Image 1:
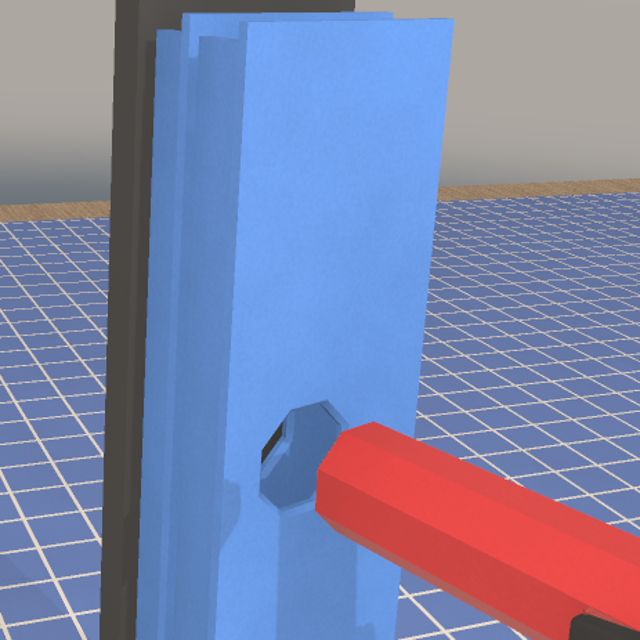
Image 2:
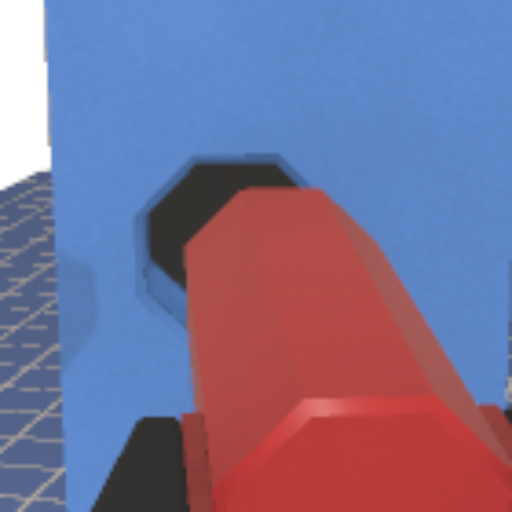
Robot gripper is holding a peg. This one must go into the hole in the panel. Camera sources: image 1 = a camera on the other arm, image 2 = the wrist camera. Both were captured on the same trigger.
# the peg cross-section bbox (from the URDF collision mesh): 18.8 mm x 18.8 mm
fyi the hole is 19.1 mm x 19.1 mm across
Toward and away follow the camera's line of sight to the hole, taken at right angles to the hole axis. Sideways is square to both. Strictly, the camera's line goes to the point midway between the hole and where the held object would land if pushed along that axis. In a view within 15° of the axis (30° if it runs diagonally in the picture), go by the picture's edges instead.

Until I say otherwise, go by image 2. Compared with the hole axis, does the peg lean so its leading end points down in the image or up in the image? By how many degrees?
down, 1°
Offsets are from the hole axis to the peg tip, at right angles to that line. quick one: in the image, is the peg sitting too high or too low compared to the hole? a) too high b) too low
b
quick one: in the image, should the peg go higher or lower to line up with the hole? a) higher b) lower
a
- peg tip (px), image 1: (351, 474)
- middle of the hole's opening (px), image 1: (305, 459)
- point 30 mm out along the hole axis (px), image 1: (433, 529)
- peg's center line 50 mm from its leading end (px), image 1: (605, 600)
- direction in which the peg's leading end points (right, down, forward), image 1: [-0.63, -0.21, 0.75]
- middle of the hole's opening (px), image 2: (237, 255)
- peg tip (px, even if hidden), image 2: (280, 280)
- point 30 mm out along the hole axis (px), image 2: (245, 335)
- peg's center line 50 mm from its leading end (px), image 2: (335, 446)
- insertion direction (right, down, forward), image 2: [0.06, -0.30, 0.95]
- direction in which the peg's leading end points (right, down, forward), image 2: [0.04, -0.29, 0.96]
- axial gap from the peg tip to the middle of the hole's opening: 7.5 mm
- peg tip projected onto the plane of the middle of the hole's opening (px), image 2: (277, 262)
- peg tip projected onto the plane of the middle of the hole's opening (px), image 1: (321, 458)
